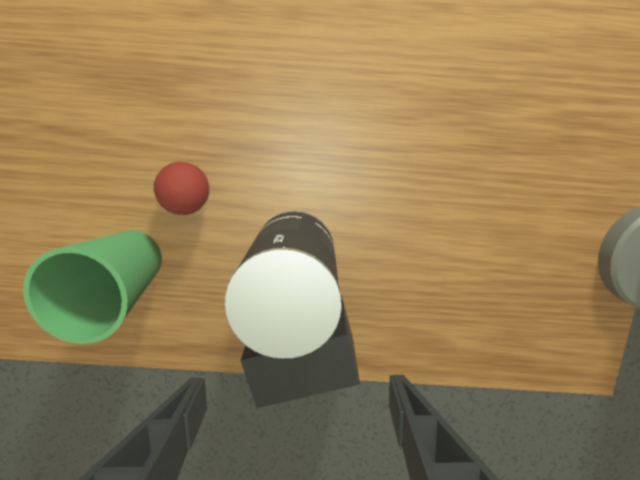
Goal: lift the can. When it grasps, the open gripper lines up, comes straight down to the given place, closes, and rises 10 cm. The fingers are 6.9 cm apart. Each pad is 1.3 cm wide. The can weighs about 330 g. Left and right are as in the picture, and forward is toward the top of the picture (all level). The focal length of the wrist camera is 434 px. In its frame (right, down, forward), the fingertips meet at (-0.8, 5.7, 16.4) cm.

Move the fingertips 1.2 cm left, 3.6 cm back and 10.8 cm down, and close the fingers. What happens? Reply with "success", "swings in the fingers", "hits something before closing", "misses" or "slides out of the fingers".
slides out of the fingers

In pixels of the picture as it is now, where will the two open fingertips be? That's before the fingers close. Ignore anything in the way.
(233, 343) and (341, 341)

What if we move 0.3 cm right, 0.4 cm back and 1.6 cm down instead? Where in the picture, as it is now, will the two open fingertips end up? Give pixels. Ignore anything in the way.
(223, 378) and (389, 376)

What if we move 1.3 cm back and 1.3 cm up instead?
(199, 445) and (393, 443)

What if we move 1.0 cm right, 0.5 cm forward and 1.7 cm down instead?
(240, 358) and (407, 356)

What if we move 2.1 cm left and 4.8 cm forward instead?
(137, 272) and (334, 269)
